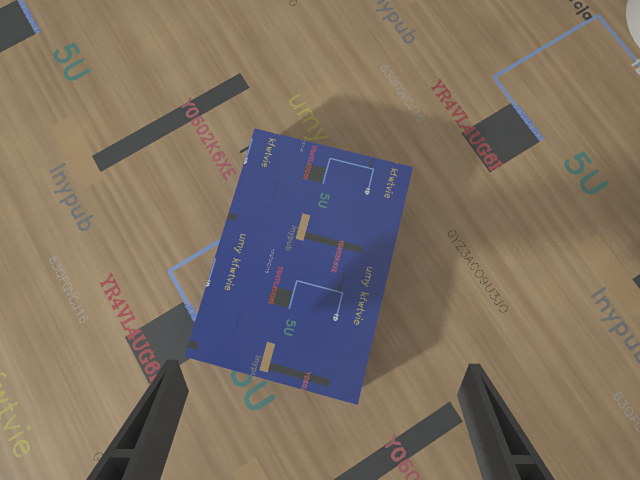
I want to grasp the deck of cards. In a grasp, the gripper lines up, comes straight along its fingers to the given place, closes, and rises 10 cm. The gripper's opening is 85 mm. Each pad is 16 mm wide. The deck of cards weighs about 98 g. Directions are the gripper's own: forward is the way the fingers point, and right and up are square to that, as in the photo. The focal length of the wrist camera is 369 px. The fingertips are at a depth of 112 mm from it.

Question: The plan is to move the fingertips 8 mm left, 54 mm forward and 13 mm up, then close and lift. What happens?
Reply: It's held firmly, and lifts cleanly.

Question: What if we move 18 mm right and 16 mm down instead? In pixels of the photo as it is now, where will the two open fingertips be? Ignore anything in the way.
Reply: (248, 405) and (506, 409)

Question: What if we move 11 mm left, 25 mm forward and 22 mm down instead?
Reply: (186, 353) and (401, 356)
